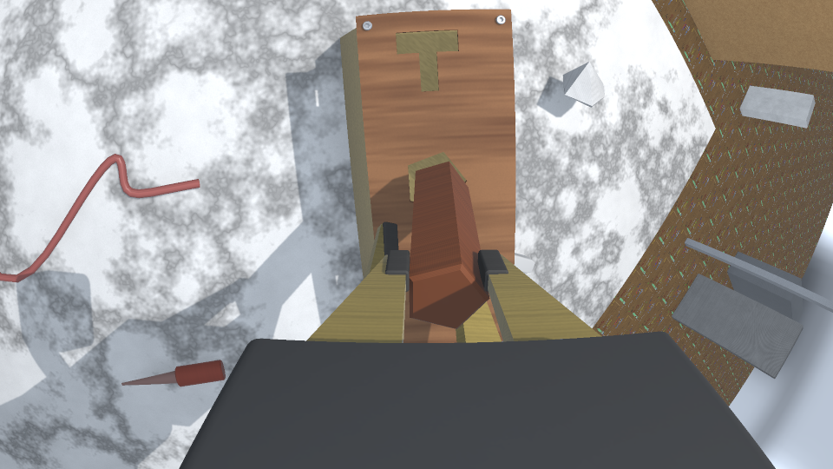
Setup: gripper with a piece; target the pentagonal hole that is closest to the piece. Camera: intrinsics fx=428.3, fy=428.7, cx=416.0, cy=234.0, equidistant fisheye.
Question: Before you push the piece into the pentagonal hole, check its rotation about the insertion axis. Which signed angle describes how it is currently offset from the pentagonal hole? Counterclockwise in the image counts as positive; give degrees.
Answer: -3.4°
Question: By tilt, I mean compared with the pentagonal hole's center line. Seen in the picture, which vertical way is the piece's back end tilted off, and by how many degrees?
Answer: Down, 10.6°
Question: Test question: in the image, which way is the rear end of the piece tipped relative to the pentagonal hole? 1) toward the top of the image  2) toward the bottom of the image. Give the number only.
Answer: 2
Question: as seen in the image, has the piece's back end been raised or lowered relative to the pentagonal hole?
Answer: it's been lowered.
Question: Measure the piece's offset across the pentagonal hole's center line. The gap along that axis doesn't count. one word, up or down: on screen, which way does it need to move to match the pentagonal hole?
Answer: down
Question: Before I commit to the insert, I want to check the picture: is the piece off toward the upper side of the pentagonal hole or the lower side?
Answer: It's off toward the upper side in the picture.
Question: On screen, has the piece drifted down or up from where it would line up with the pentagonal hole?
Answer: Up
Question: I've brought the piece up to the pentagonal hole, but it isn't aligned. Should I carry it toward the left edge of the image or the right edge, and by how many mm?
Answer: The left edge, 1 mm
